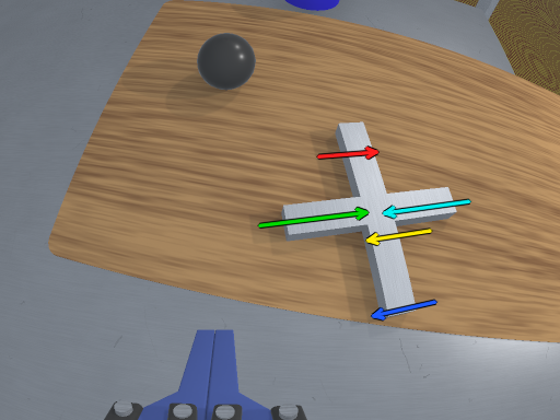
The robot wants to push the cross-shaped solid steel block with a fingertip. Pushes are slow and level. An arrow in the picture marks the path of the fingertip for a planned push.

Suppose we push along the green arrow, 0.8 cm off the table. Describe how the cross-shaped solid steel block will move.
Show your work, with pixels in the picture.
The push goes from [260, 225] to [366, 212].
In the picture, it goes mostly right.
The center of mass is at [374, 212].
The push's line passes through the center of mass.
Pushing right, through the center of mass, slides it with almost no turn.
Answer: It slides along with almost no turn.
